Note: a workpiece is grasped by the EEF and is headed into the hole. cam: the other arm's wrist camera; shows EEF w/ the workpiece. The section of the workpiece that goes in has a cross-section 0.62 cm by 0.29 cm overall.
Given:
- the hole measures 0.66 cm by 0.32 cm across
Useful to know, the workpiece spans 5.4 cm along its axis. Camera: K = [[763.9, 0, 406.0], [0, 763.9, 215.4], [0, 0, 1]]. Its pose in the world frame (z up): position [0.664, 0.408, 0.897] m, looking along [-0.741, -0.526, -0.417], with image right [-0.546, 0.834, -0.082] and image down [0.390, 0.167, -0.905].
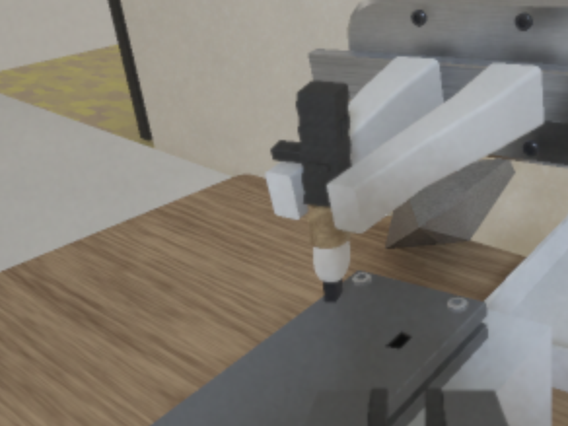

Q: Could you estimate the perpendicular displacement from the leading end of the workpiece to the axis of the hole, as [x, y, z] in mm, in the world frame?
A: [-1.0, 18.2, 0.0]
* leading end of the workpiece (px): (334, 296)
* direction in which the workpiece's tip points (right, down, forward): [0.00, 0.89, 0.47]
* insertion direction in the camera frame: [0.08, 0.91, 0.42]
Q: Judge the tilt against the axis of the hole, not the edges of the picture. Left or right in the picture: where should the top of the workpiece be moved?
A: Left
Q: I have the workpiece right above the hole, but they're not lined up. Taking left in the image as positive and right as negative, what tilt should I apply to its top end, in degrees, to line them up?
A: 4°
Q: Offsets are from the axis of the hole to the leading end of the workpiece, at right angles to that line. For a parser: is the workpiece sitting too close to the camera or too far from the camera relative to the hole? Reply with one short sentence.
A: It is too far from the camera.
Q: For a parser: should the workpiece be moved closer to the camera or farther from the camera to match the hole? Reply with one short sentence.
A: It should be moved closer to the camera.
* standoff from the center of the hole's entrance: 8.3 mm
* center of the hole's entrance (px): (399, 340)
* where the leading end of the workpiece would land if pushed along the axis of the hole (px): (338, 324)
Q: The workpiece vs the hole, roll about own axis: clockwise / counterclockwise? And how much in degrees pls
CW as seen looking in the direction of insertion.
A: Hard to tell from this view: probably between 8° counterclockwise and 40° counterclockwise. A closer look or another angle would help.
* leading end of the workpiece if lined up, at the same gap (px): (396, 311)
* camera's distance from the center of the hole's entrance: 18.7 cm
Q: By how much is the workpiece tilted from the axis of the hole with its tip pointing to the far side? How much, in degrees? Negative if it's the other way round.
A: 4
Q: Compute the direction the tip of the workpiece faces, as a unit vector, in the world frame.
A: [0.00, -0.10, -1.00]
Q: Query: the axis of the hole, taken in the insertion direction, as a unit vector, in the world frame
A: [0.00, 0.00, -1.00]
